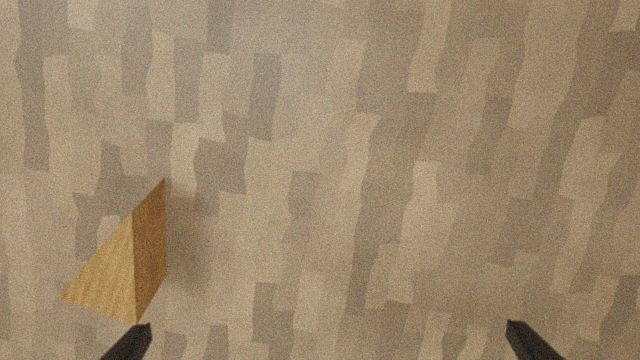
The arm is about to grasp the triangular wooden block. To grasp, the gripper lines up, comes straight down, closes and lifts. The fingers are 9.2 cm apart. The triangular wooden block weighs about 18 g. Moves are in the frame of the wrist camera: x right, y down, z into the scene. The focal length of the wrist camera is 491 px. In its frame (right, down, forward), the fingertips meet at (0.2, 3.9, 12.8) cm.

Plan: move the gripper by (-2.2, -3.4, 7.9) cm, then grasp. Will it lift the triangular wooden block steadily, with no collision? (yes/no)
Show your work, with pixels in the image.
Open fingertips: (165, 193) and (383, 190)
Their height above the table: 1.2 cm
Way in: a finger hits the triangular wooden block at (131, 217).
Answer: no

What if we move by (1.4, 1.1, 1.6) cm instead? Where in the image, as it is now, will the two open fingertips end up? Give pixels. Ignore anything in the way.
(219, 352) and (533, 349)
